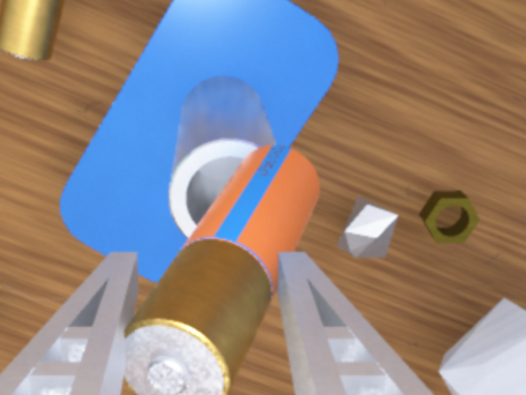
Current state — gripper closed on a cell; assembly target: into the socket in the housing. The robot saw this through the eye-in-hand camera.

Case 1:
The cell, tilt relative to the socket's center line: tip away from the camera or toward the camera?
toward

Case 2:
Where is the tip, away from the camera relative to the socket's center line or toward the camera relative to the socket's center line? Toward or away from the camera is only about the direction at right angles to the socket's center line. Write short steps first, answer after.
Tip at [278, 183], socket at [229, 198]
Gap along the axis ≈ 2.5 mm
Pushed straight in, it lands at [277, 179]
Its miss has a component of 10.7 px toward the camera
Scale that way ≈ 5.53 px/mm
Offset = 10.7 / 5.53 = 1.9 mm
=> toward

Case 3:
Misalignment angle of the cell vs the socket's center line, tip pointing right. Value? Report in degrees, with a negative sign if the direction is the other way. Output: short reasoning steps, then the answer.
Tip at [278, 183]
50 mm back along its center line: [170, 371]
If it were straight, that would be at [318, 322]
The difference has a component of 156.7 px left
At about 8.95 px/mm, that's 156.7 / 8.95 = 17.5 mm
Its tail end leans asin(17.5 / 50) = 20° that way, so its tip points right
=> 20
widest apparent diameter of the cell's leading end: 85 px
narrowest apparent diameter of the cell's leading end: 73 px
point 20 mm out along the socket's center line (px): [233, 241]
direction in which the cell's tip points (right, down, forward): [0.32, -0.49, 0.81]
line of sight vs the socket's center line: 19°
